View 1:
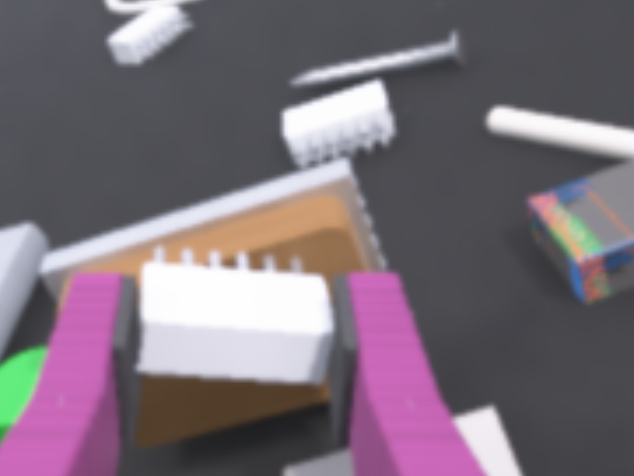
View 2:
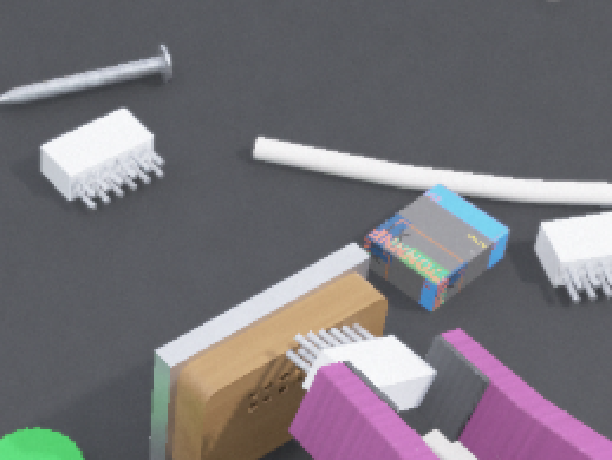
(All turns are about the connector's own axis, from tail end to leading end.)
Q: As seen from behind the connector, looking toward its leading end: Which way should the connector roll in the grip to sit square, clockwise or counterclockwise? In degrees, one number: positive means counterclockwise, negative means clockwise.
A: 8
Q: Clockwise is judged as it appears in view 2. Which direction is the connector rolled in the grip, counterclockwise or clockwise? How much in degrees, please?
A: clockwise, 8°
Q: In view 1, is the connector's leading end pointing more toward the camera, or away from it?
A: away
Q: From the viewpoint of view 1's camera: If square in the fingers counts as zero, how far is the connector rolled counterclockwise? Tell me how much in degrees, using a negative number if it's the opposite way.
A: -8
